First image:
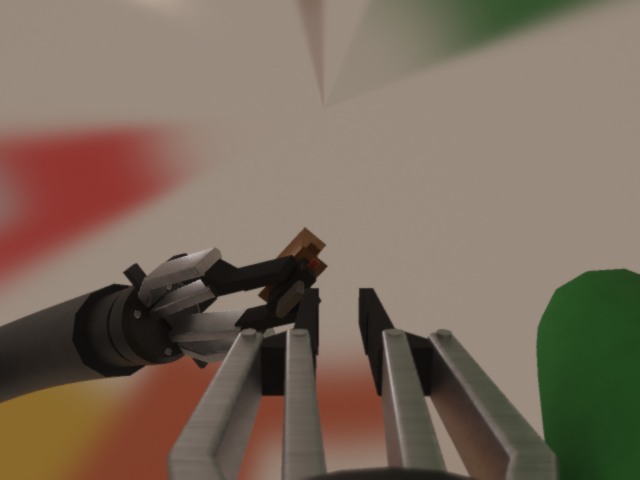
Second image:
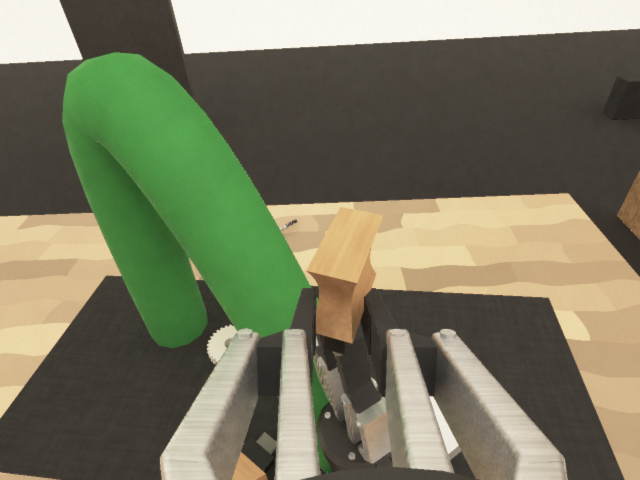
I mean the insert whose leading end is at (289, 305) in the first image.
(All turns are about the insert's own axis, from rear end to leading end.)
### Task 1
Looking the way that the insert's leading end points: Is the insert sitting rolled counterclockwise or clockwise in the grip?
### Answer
clockwise

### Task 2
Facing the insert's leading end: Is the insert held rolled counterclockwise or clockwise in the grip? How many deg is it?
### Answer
counterclockwise, 19°

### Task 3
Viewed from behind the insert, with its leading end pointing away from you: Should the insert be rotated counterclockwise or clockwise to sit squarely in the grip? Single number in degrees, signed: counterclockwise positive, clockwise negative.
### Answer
19

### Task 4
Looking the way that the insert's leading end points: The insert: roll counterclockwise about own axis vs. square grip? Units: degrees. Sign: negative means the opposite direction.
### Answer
-19
